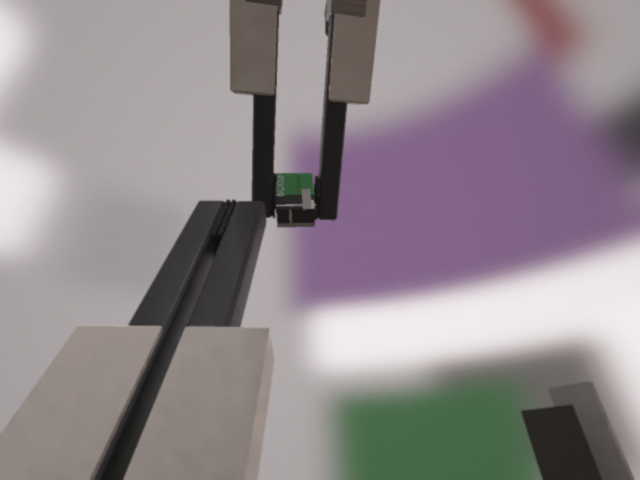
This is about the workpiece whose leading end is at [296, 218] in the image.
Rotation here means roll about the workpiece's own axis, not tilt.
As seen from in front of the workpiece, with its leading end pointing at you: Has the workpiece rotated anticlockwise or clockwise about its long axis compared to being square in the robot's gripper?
anticlockwise
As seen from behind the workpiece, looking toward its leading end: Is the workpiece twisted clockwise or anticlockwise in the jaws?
clockwise
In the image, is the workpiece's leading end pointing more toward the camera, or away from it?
toward
